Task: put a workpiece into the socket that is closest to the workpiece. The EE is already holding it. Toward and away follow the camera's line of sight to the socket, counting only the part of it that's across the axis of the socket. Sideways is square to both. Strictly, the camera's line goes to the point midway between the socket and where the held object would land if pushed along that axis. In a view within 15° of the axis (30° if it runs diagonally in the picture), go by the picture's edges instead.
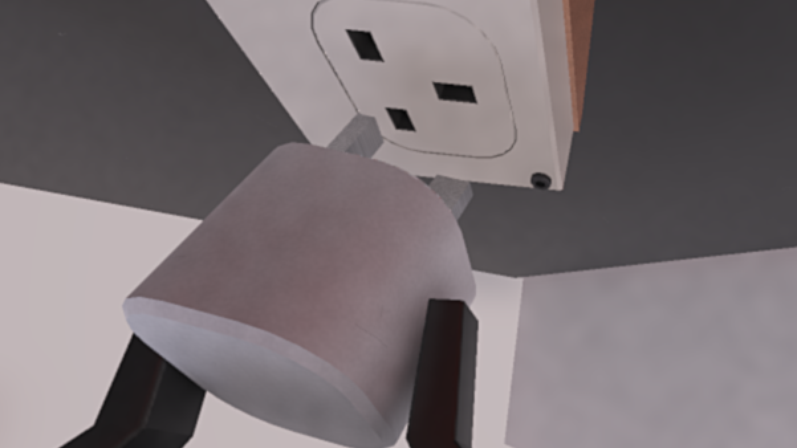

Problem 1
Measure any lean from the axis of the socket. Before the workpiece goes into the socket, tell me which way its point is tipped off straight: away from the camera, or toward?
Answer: Away

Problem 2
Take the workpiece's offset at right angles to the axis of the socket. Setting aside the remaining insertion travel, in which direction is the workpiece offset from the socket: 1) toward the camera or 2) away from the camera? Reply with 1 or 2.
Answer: 2

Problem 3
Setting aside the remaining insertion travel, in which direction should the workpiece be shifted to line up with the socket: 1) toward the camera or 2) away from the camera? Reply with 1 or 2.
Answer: 1

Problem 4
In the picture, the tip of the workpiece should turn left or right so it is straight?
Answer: left

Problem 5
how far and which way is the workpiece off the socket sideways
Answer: 5.9 mm right

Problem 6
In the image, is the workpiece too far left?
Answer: No
